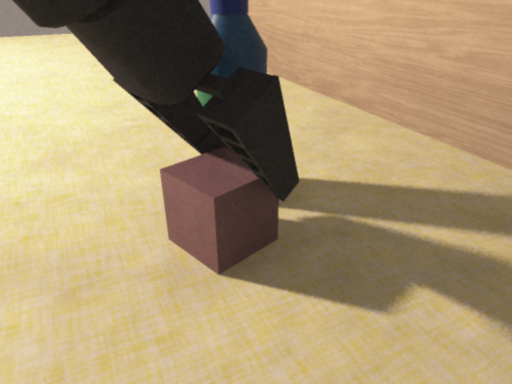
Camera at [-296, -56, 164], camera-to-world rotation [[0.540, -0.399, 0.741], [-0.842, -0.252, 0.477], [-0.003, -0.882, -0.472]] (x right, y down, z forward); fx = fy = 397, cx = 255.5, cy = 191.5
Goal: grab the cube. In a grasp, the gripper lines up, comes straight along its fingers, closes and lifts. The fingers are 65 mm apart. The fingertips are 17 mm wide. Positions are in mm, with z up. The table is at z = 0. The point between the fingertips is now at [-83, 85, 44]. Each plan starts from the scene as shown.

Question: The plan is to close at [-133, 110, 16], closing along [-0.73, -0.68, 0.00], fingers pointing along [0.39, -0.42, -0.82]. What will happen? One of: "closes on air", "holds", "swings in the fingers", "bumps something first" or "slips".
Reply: slips

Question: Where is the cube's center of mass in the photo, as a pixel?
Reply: [221, 205]

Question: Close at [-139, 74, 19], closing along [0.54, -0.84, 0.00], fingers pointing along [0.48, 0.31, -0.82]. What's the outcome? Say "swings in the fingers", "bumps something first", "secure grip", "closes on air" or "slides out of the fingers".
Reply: slides out of the fingers

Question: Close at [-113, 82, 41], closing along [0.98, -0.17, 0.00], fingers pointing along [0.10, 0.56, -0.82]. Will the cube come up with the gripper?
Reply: Yes
